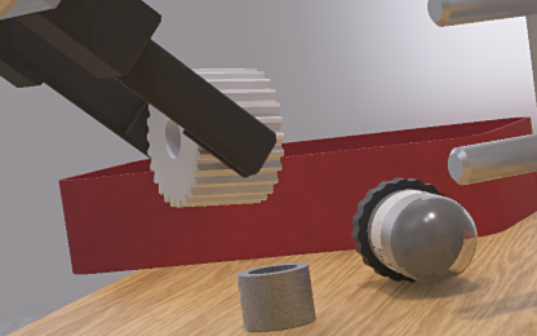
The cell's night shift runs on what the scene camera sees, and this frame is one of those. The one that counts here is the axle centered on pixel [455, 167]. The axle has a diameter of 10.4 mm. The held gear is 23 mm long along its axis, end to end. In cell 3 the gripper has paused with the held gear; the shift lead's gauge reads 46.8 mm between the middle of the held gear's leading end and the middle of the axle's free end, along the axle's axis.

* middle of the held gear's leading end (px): (254, 135)
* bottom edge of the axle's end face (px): (457, 180)
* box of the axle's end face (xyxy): [447, 153, 462, 180]
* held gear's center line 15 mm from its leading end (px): (202, 137)
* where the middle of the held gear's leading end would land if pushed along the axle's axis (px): (403, 112)
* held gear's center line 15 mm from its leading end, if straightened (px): (203, 143)
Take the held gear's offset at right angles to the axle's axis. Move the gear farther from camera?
No
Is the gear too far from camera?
Yes
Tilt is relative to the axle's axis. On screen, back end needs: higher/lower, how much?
Lower, 6°
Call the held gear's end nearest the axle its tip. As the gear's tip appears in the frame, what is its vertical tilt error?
Tip tilted down
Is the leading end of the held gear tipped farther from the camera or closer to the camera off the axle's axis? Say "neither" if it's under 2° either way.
neither
